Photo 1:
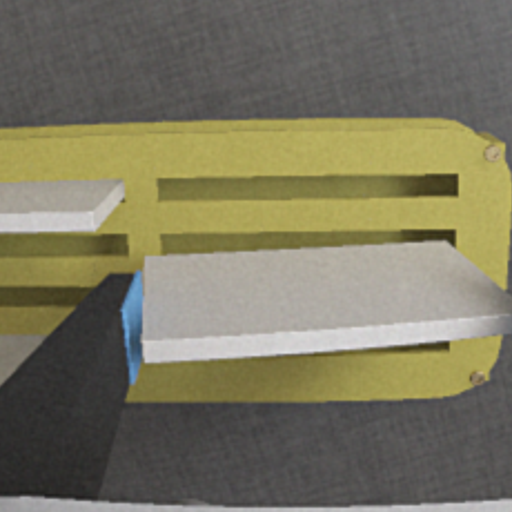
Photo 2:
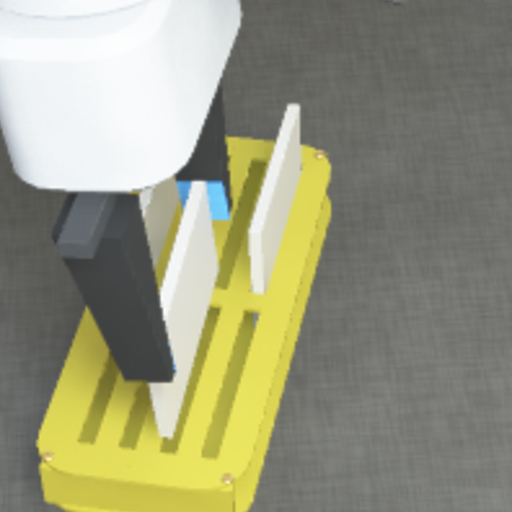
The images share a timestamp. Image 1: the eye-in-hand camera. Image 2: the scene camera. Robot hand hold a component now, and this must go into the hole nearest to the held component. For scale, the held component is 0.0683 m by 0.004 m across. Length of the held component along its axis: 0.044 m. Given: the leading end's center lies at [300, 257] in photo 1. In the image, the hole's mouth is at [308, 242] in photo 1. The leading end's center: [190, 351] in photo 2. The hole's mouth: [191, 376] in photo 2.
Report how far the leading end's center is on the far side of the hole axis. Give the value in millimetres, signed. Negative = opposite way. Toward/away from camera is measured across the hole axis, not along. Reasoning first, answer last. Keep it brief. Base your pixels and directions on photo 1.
Photo 1: leading end at [300, 257], hole at [308, 242]
Photo 2: leading end at [190, 351], hole at [191, 376]
Let g be the gap along the axis, d the offset away from photo 1's camera, and s the offset to the right in photo 1
s ≈ -2.2 mm
In photo 1 it looks 3.0 mm out along the axis: 0.3 g + 0.95 d + 0.02 s = 3.0
In photo 2 it looks 8.1 mm out along the axis: 0.71 g + 0.16 d - 0.68 s = 8.1
Solving: g = 9.2 mm, d = 0.3 mm
Answer: 0.3

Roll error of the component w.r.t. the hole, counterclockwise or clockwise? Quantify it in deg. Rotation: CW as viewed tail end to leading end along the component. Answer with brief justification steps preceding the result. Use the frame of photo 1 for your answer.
Across its leading end, its midline runs from [145, 265] to [444, 248]
Matched to the hole, that would run from [145, 267] to [444, 246]
So it's rolled about 1° clockwise
Answer: 1° clockwise

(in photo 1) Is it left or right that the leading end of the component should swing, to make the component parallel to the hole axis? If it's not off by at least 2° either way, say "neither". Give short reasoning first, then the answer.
Leading end at [300, 257]
30 mm back along its center line: [329, 308]
If it were straight, that would be at [302, 308]
The difference has a component of 27.1 px right
At about 5.42 px/mm, that's 27.1 / 5.42 = 5.0 mm
Its tail end leans asin(5.0 / 30) = 10° that way, so its leading end points left
Answer: Right
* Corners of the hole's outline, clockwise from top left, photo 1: [159, 233], [456, 228], [455, 251], [160, 256]
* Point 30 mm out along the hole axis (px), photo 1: [312, 288]
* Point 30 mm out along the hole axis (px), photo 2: [185, 308]
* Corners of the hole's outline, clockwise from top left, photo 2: [206, 302], [222, 304], [176, 454], [158, 452]
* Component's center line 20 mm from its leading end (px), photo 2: [183, 313]
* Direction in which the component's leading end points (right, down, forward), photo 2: [0.03, 0.52, 0.85]
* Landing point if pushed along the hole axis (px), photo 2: [191, 371]
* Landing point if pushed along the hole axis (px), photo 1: [299, 244]

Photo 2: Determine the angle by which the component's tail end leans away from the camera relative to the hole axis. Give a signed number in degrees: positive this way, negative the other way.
-9
